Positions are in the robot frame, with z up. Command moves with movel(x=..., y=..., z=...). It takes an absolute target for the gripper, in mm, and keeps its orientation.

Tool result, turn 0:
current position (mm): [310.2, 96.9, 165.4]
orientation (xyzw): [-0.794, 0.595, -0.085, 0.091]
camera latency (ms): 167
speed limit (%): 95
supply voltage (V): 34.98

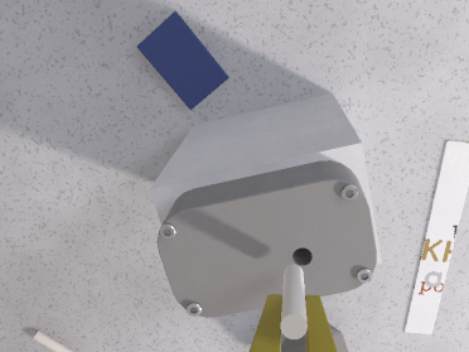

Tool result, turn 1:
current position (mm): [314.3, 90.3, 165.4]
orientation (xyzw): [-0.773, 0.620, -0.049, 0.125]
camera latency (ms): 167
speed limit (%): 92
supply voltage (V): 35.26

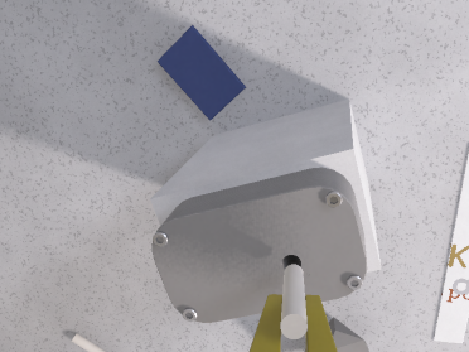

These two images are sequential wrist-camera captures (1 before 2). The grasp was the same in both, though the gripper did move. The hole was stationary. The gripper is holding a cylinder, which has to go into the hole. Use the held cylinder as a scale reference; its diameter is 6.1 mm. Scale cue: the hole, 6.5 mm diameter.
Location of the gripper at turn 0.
[310.2, 96.9, 165.4]

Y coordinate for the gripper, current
90.3
